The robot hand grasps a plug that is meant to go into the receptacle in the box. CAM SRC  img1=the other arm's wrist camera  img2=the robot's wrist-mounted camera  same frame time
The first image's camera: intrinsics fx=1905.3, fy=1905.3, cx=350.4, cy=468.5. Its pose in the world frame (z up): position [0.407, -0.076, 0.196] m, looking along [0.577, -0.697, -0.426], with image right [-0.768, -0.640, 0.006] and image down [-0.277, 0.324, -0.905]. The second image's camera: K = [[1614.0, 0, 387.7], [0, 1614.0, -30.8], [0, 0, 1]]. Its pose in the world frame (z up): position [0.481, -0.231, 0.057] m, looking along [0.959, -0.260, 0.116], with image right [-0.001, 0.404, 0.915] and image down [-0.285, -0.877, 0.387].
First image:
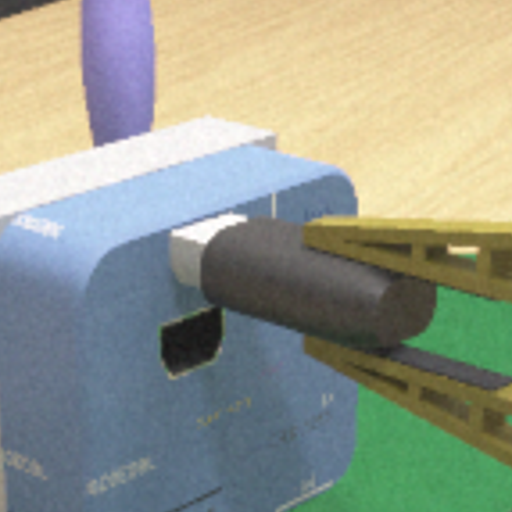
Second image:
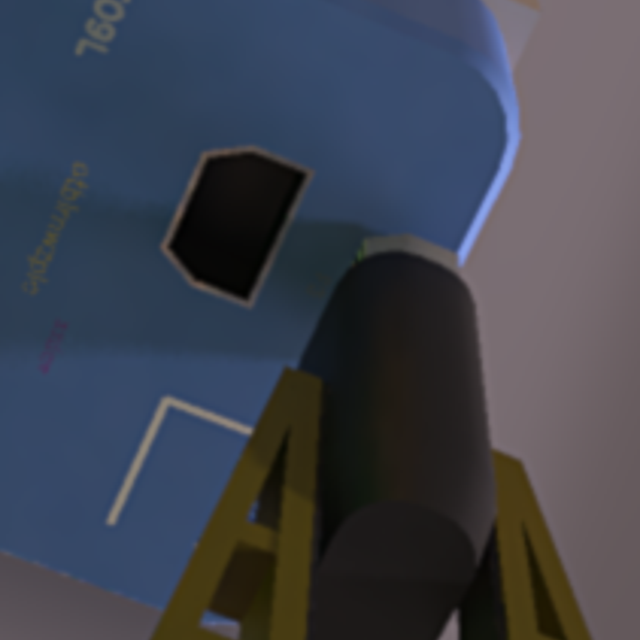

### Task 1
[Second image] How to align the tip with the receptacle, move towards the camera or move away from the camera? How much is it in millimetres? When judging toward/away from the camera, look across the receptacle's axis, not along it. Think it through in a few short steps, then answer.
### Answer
The second image: tip at (385, 297), receptacle at (232, 220)
The first image: tip at (199, 248), receptacle at (192, 341)
Let g be the gap along the axis, d the offset away from the second image's camera, and s the offset to the right in the second image
s ≈ 16.4 mm
In the second image it looks 4.7 mm out along the axis: 0.44 g + 0.89 d - 0.1 s = 4.7
In the first image it looks -3.9 mm out along the axis: 0.75 g + 0.45 d - 0.48 s = -3.9
Solving: g = 1.5 mm, d = 6.4 mm
Answer: Towards, 6.4 mm

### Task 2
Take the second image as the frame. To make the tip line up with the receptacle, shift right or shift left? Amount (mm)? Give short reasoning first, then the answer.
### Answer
Tip at (385, 297), receptacle at (232, 220)
Gap along the axis ≈ 1.4 mm
Pushed straight in, it lands at (385, 291)
Its miss has a component of 159.4 px right
Scale that way ≈ 9.72 px/mm
Offset = 159.4 / 9.72 = 16.4 mm
Answer: Left, 16.4 mm

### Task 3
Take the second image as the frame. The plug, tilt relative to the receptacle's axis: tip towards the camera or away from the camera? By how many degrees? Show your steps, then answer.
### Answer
If it were straight, the plug would be seen about 28° from end-on
It's seen about 28° from end-on
Its back end leans 28 - 28 = 0°
Answer: 0°
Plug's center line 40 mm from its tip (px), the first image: (376, 300)
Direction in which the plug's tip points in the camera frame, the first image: [-0.77, -0.28, 0.58]
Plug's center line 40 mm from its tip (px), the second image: (385, 540)
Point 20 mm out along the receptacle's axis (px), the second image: (212, 316)
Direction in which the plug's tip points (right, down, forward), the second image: [0.00, -0.29, 0.96]
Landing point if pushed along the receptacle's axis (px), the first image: (193, 247)
